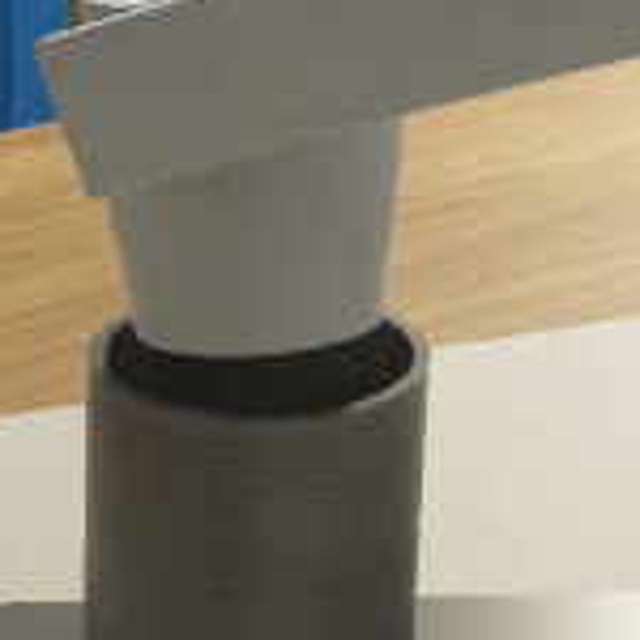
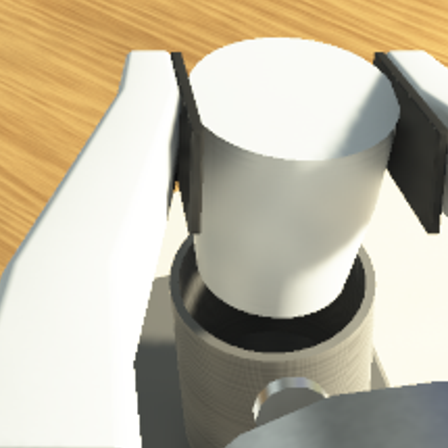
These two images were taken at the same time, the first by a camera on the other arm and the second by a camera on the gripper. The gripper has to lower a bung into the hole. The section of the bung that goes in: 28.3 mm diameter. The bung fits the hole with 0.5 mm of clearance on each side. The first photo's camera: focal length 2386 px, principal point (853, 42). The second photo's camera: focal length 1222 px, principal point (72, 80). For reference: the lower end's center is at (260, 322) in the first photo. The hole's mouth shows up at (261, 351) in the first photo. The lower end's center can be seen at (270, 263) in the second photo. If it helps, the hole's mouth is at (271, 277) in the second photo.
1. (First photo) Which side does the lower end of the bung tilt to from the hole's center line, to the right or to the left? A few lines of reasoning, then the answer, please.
Lower end at (260, 322)
10 mm back along its center line: (255, 220)
If it were straight, that would be at (264, 224)
The difference has a component of 8.4 px to the left
At about 10.77 px/mm, that's 8.4 / 10.77 = 0.8 mm
Its tail end leans asin(0.8 / 10) = 5° that way, so its lower end points to the right
Answer: right

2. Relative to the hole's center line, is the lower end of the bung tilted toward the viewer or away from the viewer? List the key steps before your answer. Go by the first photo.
If it were straight, the bung would be seen about 67° from end-on
It's seen about 75° from end-on
Its tail end leans 75 - 67 = 8° away from the viewer, so its lower end points toward the viewer
Answer: toward

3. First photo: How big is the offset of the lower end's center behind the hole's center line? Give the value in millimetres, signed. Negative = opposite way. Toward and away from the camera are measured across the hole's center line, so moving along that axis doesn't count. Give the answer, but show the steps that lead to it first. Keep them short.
The first photo: lower end at (260, 322), hole at (261, 351)
The second photo: lower end at (270, 263), hole at (271, 277)
Let g be the gap along the axis, d the offset away from the first photo's camera, and s the offset to the right in the first photo
s ≈ -0.2 mm
In the first photo it looks 2.8 mm out along the axis: 0.92 g + 0.4 d = 2.8
In the second photo it looks 0.0 mm across the axis (right is positive): 0.97 d + 0.26 s = 0.0
Solving: g = 3.0 mm, d = 0.1 mm
Answer: +0.1
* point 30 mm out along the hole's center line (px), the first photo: (272, 54)
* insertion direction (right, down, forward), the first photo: [-0.10, 0.96, 0.27]
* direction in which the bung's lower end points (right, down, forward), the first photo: [0.01, 0.99, 0.15]
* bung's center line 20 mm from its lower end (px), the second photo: (283, 164)
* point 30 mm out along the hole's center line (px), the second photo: (267, 140)
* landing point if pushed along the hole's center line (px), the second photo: (271, 276)
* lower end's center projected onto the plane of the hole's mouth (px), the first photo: (259, 351)

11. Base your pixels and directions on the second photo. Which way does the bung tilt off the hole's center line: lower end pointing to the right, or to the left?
left

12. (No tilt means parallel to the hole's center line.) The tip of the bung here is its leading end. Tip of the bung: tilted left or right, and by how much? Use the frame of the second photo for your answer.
Left by 6°
